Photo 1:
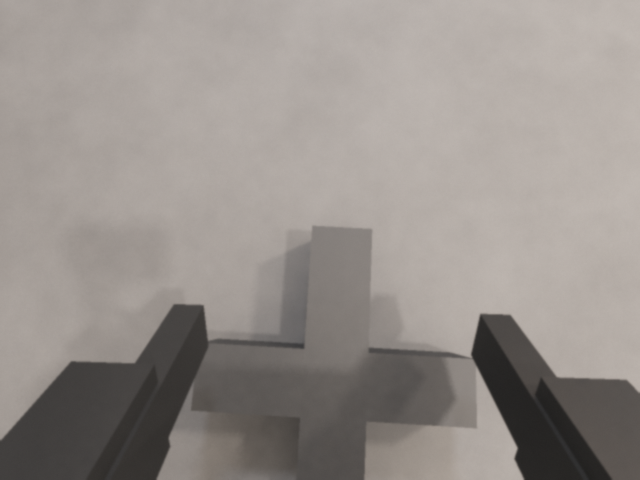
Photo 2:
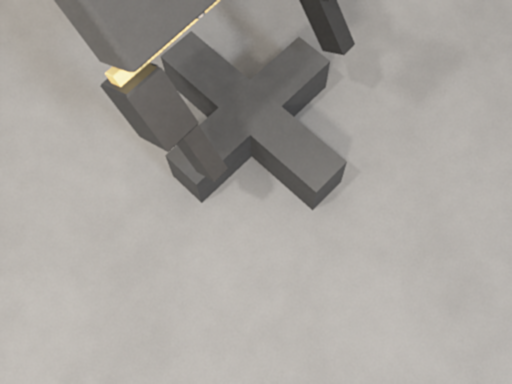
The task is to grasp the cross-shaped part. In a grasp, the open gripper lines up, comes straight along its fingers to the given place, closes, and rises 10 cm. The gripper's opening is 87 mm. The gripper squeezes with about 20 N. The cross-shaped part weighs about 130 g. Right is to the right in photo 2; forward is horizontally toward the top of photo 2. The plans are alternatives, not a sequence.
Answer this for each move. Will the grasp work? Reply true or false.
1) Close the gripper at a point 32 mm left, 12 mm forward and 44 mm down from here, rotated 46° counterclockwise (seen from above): false
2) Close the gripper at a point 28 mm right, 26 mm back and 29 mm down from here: true
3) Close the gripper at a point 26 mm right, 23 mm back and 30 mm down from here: true
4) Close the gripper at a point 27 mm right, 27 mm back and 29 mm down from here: true
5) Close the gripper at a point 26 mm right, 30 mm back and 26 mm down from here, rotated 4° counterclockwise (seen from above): true
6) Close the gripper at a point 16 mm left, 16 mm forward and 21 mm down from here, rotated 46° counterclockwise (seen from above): false
